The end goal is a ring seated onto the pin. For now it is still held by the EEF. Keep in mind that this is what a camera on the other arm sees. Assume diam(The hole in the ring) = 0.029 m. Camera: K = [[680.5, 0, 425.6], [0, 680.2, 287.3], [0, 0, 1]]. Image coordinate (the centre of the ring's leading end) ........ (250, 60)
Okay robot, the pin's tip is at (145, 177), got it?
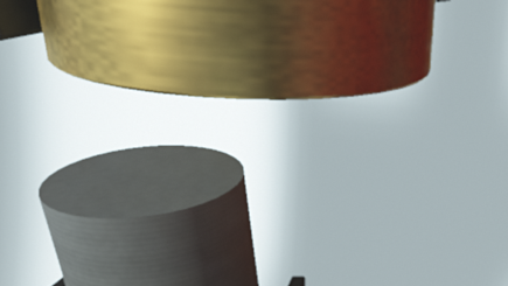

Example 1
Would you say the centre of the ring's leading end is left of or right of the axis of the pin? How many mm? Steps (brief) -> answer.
Leading end at (250, 60), pin at (145, 177)
Gap along the axis ≈ 12.5 mm
Pushed straight on, it lands at (264, 176)
Its miss has a component of 117.3 px right
Scale that way ≈ 9.5 px/mm
Offset = 117.3 / 9.5 = 12.3 mm
=> 12.3 mm right

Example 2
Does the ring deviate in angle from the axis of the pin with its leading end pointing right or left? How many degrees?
4° left

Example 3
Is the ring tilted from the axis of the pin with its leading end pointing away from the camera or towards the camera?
Towards
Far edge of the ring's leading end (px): (234, 33)
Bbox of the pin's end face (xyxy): [38, 144, 243, 218]
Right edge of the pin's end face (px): (243, 167)
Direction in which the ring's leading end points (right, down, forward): [-0.07, 0.89, 0.46]
